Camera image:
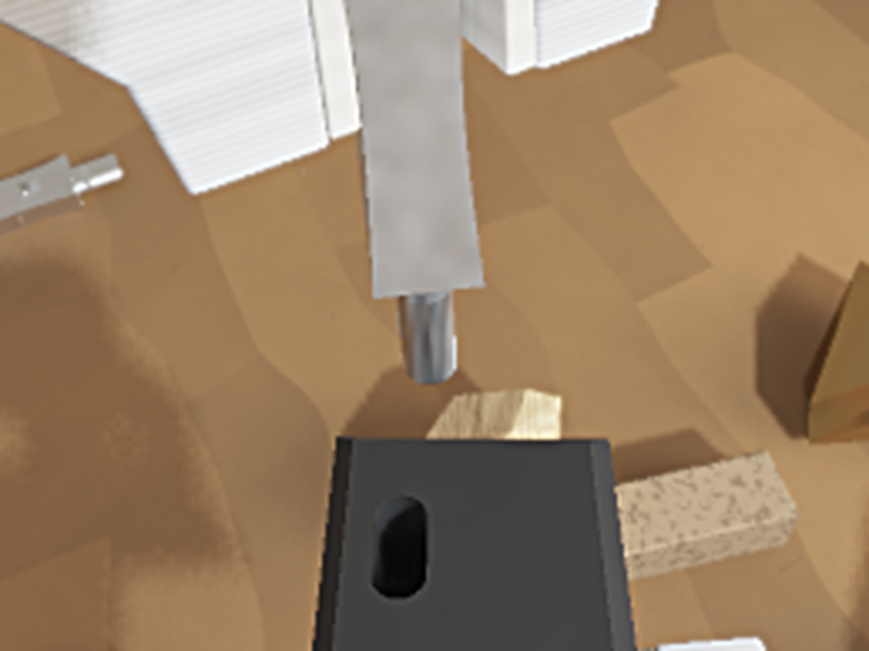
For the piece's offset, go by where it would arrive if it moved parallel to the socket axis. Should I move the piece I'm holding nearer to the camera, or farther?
I should move it nearer.
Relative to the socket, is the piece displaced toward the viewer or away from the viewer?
Away from the viewer
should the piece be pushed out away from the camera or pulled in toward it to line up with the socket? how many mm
pulled in toward the camera, 1.7 mm
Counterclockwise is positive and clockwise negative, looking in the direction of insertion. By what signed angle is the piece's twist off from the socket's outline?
+8°
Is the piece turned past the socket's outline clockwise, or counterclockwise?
counterclockwise
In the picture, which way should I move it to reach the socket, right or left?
left
